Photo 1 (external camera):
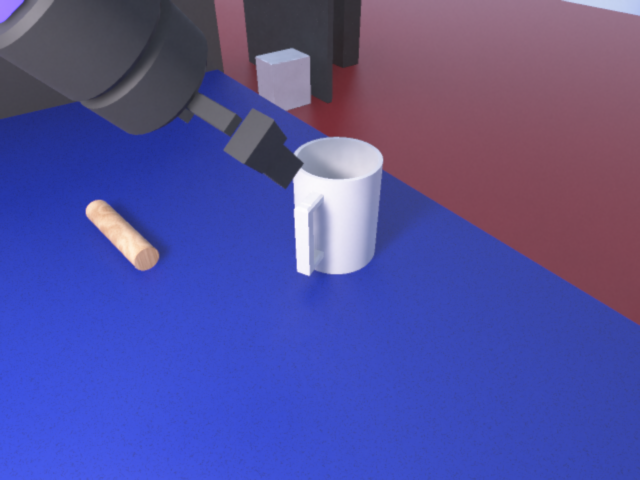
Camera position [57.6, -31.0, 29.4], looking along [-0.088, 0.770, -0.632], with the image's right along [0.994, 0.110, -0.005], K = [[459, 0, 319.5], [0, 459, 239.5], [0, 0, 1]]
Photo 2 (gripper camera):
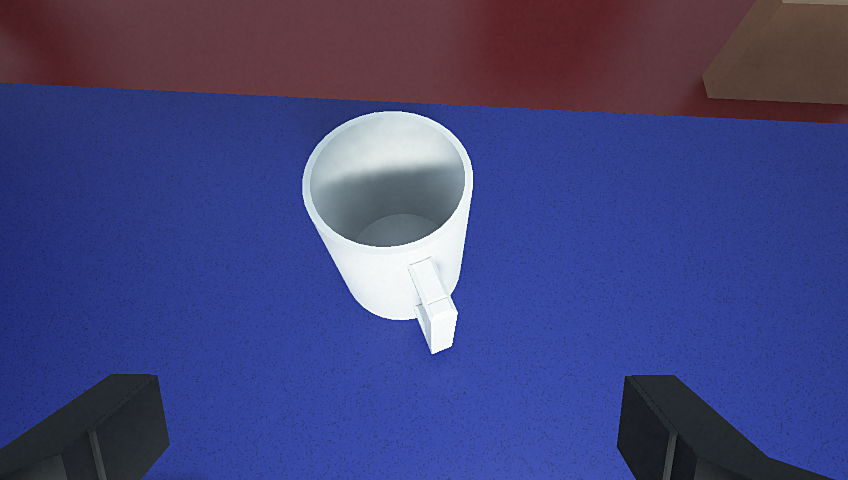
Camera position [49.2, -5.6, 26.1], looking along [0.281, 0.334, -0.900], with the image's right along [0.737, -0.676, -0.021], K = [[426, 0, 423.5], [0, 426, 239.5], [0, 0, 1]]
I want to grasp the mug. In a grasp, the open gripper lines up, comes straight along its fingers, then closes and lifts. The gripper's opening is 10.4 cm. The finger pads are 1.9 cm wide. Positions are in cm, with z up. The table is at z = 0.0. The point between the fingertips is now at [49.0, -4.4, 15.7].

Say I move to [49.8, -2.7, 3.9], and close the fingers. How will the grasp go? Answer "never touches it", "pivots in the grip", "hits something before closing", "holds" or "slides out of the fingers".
never touches it

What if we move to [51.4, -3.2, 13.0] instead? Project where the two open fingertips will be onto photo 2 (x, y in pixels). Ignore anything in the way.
[267, 329] and [603, 329]

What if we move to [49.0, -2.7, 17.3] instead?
[82, 341] and [584, 341]

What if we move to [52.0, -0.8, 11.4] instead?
[258, 281] and [542, 280]

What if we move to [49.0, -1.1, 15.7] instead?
[104, 309] and [511, 308]
